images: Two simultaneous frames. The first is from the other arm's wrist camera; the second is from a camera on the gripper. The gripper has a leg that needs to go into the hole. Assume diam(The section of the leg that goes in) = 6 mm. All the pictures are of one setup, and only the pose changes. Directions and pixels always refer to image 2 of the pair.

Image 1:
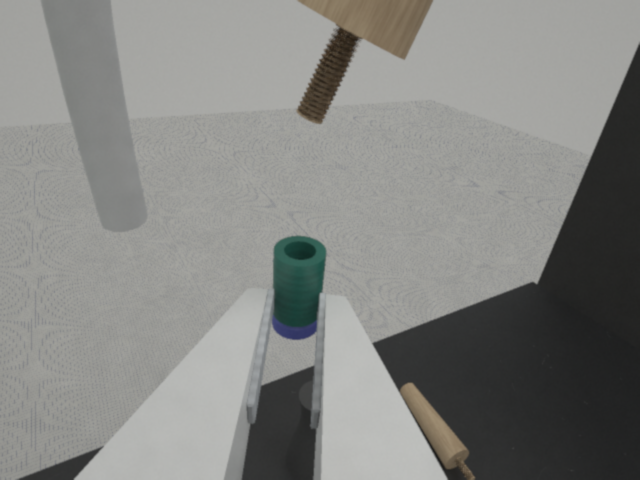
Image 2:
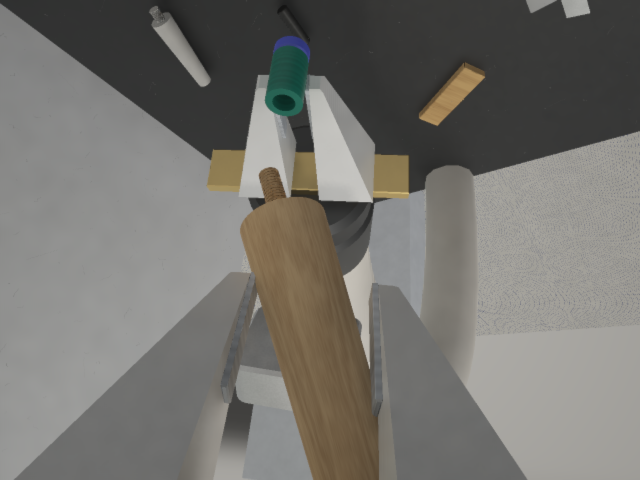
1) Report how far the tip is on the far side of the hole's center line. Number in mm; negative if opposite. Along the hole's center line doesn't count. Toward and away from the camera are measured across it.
-4
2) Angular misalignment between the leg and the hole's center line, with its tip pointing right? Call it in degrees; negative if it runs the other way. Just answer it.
-20
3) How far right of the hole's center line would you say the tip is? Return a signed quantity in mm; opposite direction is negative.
-1
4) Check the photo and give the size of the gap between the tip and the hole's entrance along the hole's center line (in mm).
30 mm

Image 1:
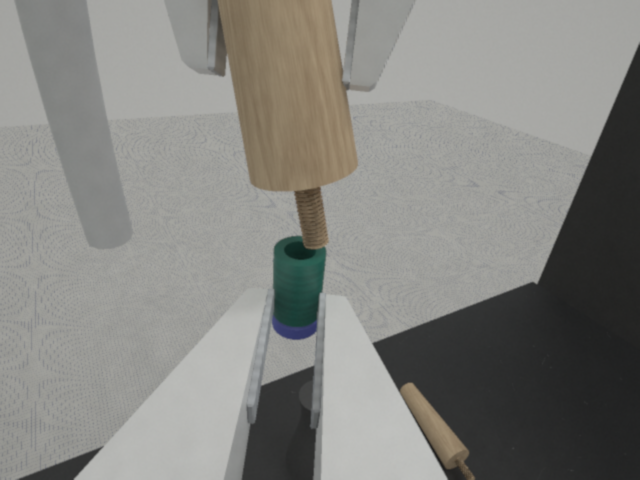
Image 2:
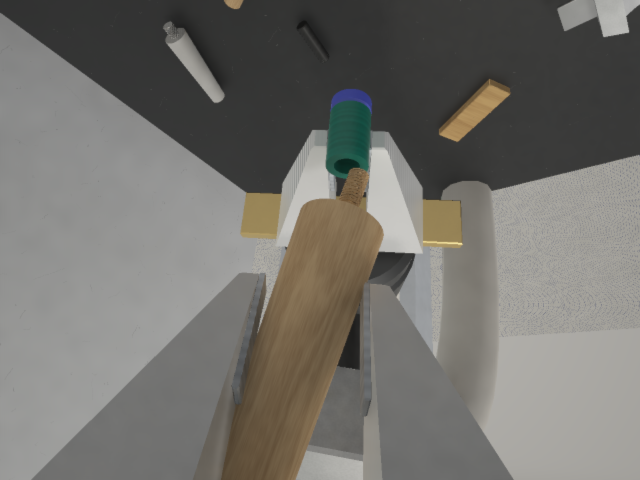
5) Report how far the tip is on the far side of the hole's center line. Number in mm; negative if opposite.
0
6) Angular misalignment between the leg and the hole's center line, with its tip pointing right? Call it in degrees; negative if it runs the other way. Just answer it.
13
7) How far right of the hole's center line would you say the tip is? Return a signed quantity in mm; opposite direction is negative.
4
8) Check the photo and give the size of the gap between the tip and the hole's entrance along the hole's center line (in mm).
2 mm
